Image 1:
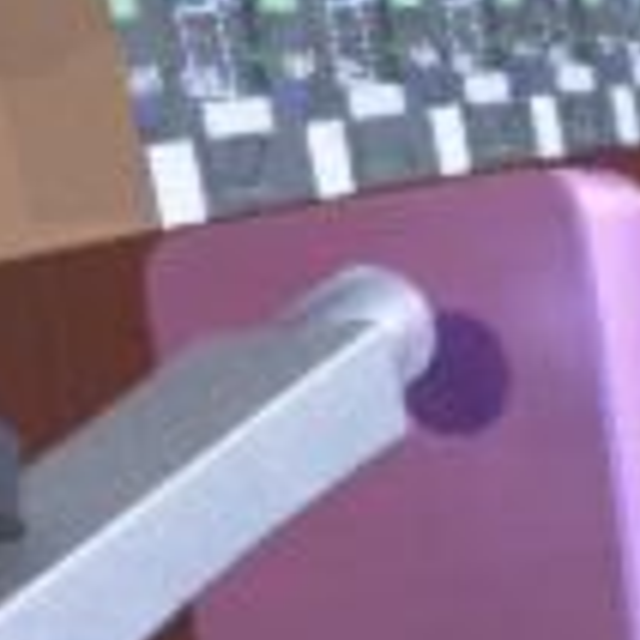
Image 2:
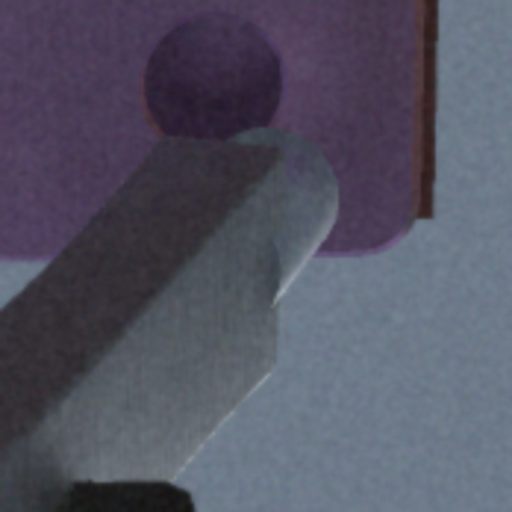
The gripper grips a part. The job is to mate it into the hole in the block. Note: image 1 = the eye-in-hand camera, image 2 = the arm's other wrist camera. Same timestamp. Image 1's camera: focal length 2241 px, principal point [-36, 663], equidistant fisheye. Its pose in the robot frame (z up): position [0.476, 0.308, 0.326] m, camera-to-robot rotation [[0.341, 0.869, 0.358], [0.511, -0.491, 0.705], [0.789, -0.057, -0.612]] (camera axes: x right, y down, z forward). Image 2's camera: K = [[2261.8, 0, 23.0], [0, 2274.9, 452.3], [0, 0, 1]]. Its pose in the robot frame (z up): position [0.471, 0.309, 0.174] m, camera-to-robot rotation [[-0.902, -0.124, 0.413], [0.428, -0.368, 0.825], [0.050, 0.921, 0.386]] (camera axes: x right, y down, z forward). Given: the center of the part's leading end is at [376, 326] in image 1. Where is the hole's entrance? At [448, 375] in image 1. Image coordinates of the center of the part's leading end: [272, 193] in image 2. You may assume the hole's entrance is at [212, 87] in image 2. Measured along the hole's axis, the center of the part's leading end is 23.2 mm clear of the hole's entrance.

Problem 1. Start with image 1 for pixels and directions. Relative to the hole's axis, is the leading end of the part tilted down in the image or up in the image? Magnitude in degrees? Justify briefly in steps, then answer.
Leading end at [376, 326]
50 mm back along its center line: [125, 515]
If it were straight, that would be at [88, 356]
The difference has a component of 163.2 px down in the image
At about 13.0 px/mm, that's 163.2 / 13.0 = 12.6 mm
Its tail end leans asin(12.6 / 50) = 15° that way, so its leading end points up in the image
So: Up, 15 degrees
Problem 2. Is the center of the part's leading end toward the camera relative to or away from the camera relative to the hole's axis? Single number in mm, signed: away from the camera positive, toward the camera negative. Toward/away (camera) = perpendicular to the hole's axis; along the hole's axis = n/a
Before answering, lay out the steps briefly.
Image 1: leading end at [376, 326], hole at [448, 375]
Image 2: leading end at [272, 193], hole at [212, 87]
Let g be the gap along the axis, d the offset away from image 1's camera, and s the offset downward in image 1
s ≈ -5.8 mm
In image 1 it looks 6.1 mm out along the axis: 0.42 g + 0.91 d + 0.03 s = 6.1
In image 2 it looks 8.6 mm out along the axis: 0.24 g - 0.97 d + 0.11 s = 8.6
Solving: g = 23.2 mm, d = -3.8 mm
So: -3.8
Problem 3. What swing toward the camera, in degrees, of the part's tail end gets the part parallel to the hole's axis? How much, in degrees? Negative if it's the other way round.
0
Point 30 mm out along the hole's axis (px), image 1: [317, 395]
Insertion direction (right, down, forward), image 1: [0.60, -0.17, 0.78]
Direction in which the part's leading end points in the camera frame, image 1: [0.54, -0.41, 0.74]
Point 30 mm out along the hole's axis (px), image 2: [203, 173]
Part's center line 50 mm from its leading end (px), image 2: [88, 399]
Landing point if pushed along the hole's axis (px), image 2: [272, 125]
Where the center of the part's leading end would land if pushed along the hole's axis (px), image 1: [474, 316]
